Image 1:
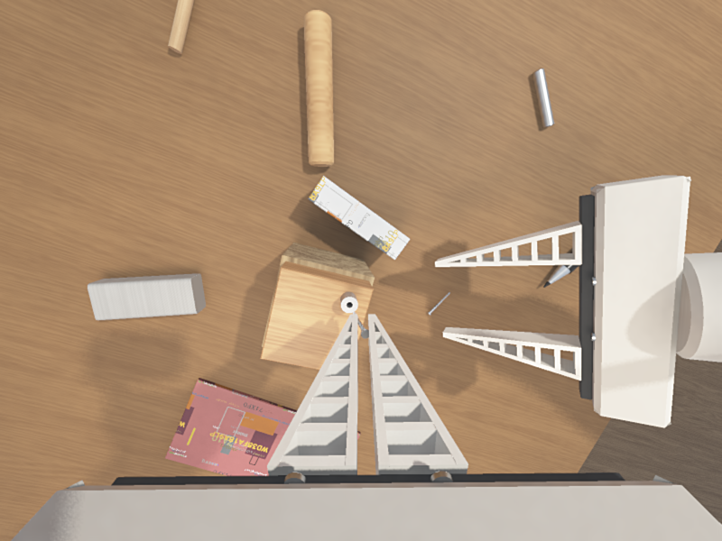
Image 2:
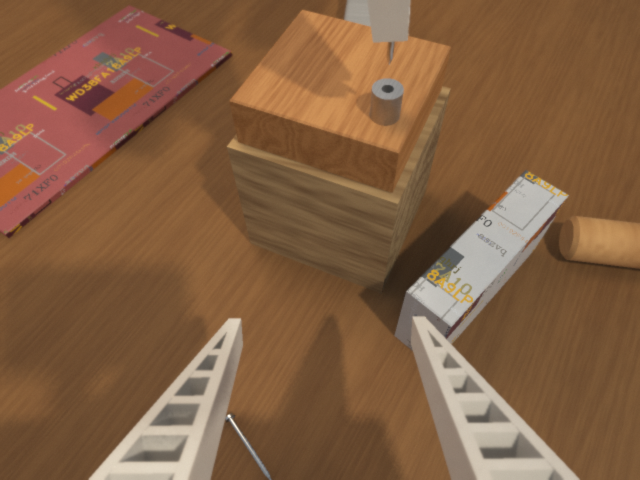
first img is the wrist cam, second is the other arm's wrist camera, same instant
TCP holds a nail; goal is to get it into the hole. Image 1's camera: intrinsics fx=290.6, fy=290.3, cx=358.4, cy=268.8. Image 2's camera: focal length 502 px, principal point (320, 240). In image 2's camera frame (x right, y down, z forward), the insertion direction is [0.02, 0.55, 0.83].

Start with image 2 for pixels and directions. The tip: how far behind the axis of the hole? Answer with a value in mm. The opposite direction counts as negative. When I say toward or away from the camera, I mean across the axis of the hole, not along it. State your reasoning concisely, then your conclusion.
Image 2: tip at (389, 64), hole at (387, 88)
Image 1: tip at (353, 311), hole at (349, 305)
Let g be the gap along the axis, d the offset away from image 2's camera, and s the offset to the right in image 2
s ≈ -0.5 mm
In image 2 it looks 7.1 mm out along the axis: 0.77 g + 0.64 d = 7.1
In image 1 it looks 1.5 mm across the axis (right is positive): -0.99 d + 0.17 s = 1.5
Solving: g = 10.6 mm, d = -1.6 mm
So: -1.6
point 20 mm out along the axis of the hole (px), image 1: (352, 317)
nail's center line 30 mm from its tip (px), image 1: (365, 333)
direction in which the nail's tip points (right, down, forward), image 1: [-0.21, -0.22, 0.95]
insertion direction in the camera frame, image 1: [-0.10, -0.22, 0.97]
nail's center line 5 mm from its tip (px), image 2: (390, 52)
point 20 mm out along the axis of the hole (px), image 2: (394, 34)
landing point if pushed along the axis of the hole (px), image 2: (385, 91)
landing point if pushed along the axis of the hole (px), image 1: (352, 305)
